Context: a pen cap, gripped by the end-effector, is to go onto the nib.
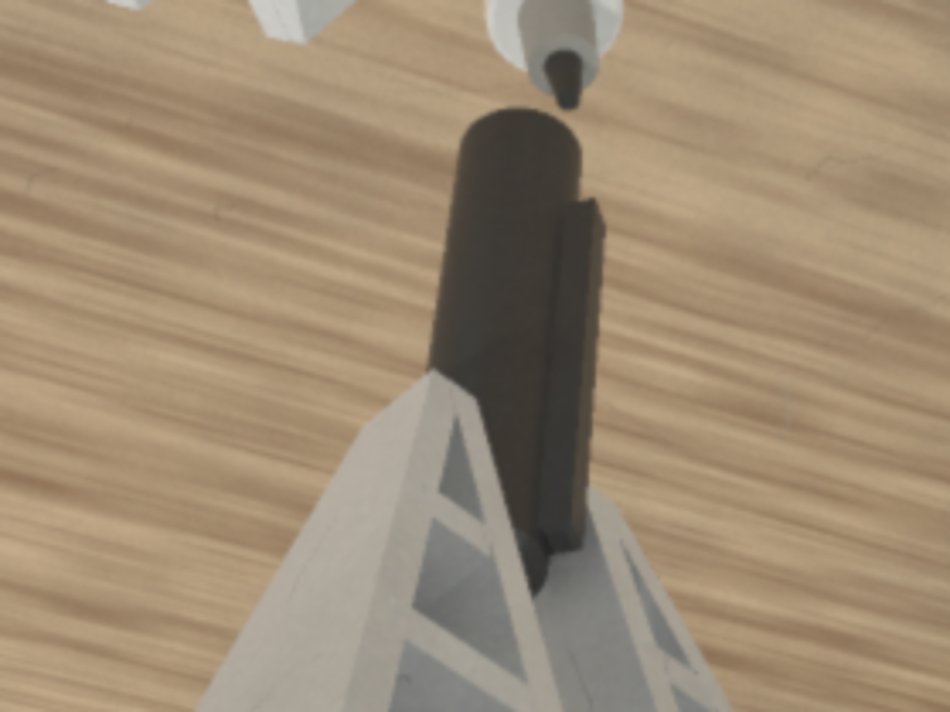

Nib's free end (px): [568, 100]
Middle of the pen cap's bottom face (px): [520, 155]
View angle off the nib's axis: 32°
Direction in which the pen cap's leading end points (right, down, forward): [0.13, -0.72, 0.68]
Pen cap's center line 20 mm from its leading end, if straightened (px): [537, 292]
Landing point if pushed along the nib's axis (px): [518, 141]
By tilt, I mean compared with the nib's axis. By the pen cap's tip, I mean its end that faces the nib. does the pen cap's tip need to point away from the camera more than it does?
yes
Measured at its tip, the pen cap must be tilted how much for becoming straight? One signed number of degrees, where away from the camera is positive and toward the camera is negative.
+5°
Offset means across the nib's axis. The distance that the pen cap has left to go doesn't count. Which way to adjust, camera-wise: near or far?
Near.
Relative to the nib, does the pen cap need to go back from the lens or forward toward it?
Forward toward the lens, 3.3 mm.
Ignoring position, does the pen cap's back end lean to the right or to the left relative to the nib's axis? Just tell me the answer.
Left
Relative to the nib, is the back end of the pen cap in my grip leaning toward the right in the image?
No
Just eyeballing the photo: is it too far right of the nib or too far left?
It's too far left.
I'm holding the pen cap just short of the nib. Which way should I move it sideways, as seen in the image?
Right.
